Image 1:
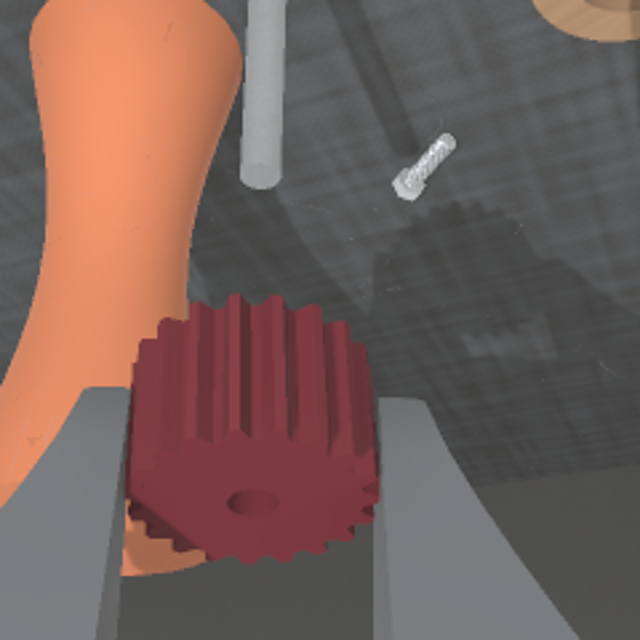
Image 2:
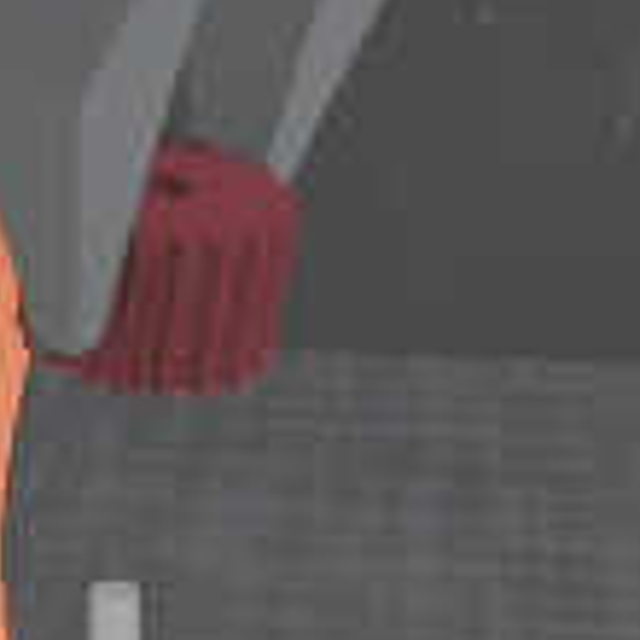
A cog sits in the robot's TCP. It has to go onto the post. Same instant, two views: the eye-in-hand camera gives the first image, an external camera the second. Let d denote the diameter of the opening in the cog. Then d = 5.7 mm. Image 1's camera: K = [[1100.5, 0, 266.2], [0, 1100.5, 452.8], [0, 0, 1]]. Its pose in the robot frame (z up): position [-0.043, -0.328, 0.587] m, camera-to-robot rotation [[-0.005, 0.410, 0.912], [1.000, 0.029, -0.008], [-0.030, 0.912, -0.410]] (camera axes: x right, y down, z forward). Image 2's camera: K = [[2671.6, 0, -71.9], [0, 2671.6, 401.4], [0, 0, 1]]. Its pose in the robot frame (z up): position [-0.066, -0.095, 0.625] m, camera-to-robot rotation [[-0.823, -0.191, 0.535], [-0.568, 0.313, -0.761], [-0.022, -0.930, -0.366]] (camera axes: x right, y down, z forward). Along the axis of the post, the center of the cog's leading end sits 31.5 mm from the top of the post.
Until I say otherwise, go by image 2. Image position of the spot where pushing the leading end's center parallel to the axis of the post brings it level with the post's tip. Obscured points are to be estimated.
(140, 597)
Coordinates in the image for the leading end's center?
(142, 335)
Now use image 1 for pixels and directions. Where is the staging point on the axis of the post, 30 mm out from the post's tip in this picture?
(252, 376)
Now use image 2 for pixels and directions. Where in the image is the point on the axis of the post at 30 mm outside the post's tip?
(116, 342)
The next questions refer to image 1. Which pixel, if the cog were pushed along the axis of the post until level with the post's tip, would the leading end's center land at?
(260, 159)
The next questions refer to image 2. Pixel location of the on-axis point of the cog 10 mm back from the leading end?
(155, 252)
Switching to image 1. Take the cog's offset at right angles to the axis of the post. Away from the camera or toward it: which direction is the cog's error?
Toward the camera.
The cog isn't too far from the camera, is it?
No, it isn't.
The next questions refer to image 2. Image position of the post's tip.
(115, 590)
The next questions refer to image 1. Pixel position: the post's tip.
(260, 176)
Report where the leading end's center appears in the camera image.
(251, 374)
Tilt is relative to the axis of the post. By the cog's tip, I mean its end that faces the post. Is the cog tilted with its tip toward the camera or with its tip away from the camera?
It's tilted 10° with its tip away from the camera.
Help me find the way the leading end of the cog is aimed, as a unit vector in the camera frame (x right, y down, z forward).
[-0.01, -0.83, 0.56]
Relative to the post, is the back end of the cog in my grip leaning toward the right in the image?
Yes
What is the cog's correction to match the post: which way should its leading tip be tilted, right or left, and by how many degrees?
Right, 2 degrees
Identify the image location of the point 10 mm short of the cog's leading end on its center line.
(252, 443)
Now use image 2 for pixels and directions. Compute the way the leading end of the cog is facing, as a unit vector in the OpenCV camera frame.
[-0.09, 0.87, 0.49]
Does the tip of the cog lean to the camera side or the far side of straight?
It leans to the far side, by 7°.
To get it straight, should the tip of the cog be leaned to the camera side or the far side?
Lean it 7° to the camera side.
